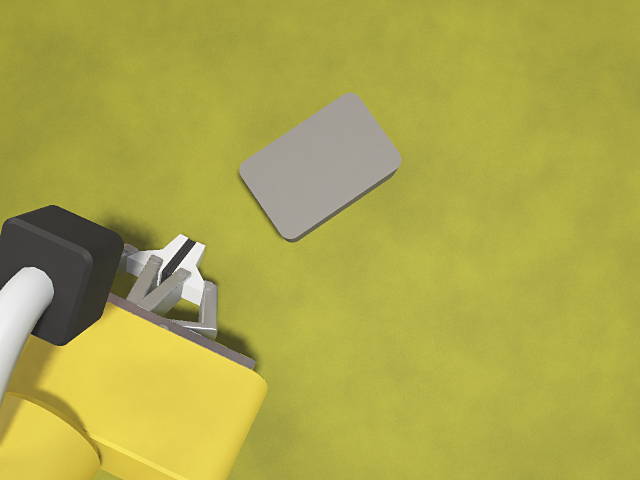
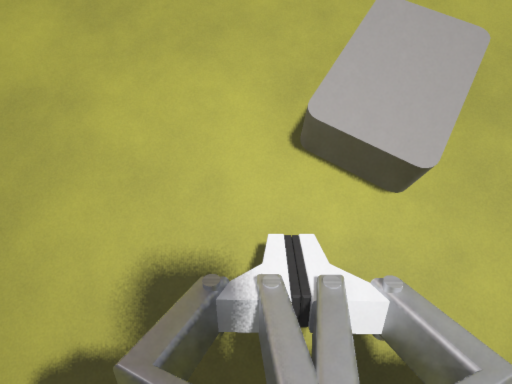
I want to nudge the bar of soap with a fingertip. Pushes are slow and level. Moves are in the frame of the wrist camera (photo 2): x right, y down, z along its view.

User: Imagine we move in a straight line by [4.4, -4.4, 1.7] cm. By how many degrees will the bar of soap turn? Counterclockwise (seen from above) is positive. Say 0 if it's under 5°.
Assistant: 14

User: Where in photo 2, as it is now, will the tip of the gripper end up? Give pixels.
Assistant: [393, 129]

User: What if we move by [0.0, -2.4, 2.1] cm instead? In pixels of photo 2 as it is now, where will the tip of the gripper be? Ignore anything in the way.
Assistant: [284, 181]
